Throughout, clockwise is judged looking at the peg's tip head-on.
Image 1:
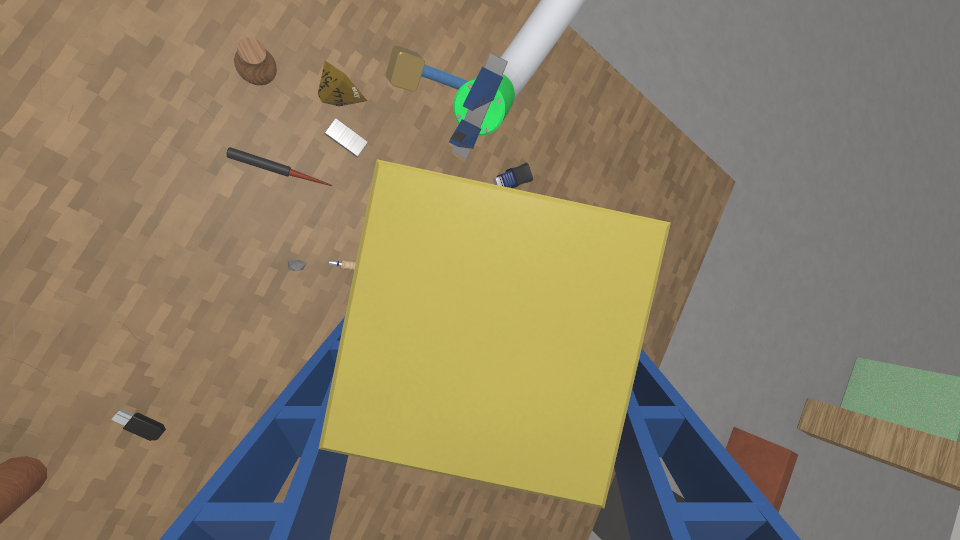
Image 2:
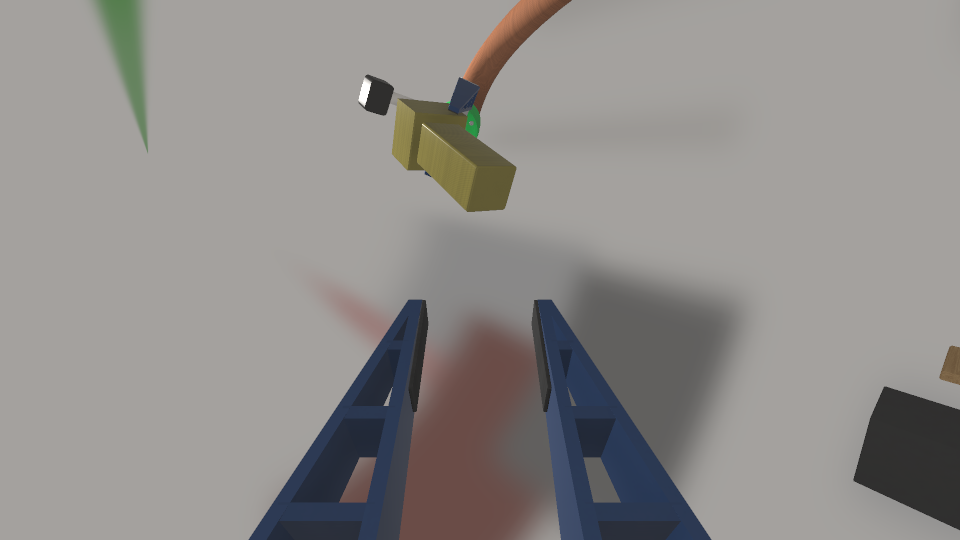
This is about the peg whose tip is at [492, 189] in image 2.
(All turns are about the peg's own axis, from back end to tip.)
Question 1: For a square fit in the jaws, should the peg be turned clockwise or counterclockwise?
Clockwise
